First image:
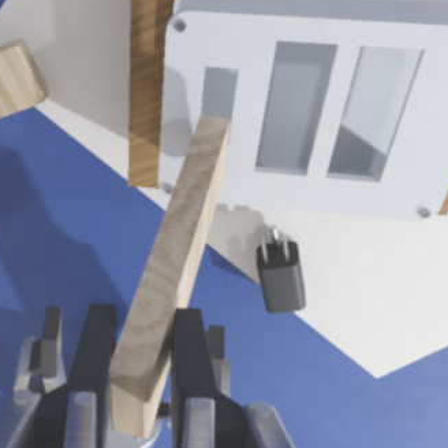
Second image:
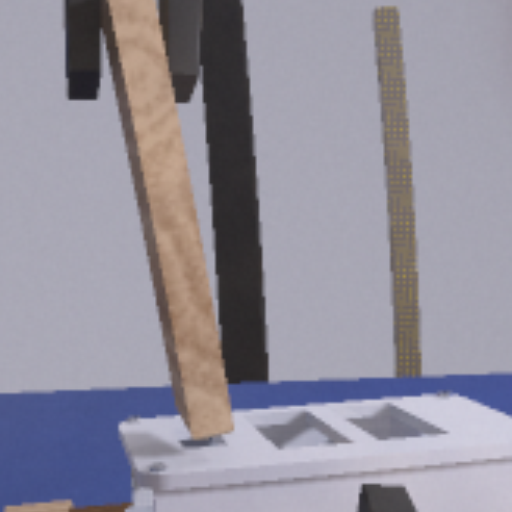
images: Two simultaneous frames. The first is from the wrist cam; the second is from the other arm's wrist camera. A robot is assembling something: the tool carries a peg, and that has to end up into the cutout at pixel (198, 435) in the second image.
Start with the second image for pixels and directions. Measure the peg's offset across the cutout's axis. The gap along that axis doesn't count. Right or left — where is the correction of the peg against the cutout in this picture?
Left
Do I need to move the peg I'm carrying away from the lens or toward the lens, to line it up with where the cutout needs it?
I need to move it away from the lens.
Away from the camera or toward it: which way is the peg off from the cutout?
toward
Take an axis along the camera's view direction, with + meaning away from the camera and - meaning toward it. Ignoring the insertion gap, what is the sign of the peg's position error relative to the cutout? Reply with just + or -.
-
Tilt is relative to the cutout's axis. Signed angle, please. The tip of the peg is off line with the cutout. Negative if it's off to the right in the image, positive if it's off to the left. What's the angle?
-6°
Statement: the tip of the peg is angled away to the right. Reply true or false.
true
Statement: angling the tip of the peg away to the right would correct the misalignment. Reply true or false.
false
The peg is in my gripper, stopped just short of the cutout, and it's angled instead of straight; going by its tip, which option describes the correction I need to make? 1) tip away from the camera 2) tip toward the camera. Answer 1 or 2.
2
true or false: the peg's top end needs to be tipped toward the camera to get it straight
false
